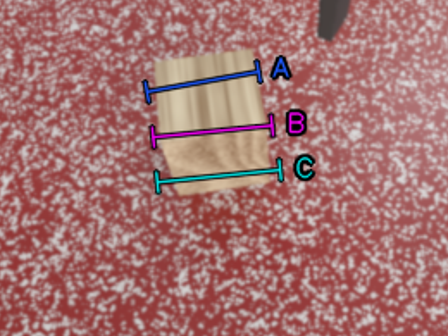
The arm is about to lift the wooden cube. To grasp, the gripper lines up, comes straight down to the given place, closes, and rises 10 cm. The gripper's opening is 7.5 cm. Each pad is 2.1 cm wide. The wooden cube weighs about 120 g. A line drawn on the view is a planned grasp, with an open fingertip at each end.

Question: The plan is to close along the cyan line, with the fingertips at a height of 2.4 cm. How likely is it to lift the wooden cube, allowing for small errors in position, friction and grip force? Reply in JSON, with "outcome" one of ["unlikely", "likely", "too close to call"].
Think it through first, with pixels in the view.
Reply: Open fingertips: (157, 182) and (280, 169)
Way in: clear.
The fingers overlap it by 3.5 cm from their tips.
Width at the pads: 5.9 cm
Once gripped, the pads press on it head-on.
Weight: about 120 g
Center of mass: (214, 124), 2.9 cm horizontally from the middle of where it's gripped
The pads can hold that.
Answer: {"outcome": "likely"}
